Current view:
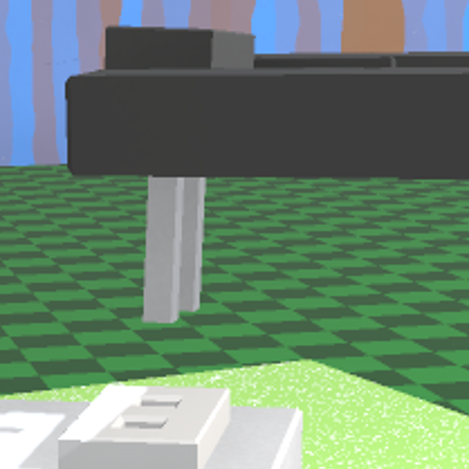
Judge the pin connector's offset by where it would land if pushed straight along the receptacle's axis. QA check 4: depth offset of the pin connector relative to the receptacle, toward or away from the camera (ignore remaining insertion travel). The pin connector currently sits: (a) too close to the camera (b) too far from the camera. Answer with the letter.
a
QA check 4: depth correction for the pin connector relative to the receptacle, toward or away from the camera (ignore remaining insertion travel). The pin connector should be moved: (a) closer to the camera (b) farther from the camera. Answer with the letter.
b
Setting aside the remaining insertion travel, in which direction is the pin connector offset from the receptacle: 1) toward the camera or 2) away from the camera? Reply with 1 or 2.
1
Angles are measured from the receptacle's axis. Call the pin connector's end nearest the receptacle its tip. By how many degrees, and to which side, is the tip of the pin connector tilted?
3° to the left
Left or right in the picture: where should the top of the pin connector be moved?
Left
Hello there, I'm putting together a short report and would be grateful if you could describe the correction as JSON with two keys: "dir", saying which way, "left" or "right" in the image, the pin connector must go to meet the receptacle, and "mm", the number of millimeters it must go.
{"dir": "left", "mm": 3.2}
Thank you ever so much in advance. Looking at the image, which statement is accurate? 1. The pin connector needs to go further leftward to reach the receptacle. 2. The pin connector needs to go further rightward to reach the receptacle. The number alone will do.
1
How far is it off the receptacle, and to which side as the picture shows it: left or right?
3.2 mm to the right
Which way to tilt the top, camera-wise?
Toward the camera.
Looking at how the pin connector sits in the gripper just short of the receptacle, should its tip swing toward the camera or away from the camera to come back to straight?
Its tip should swing 3° away from the camera.
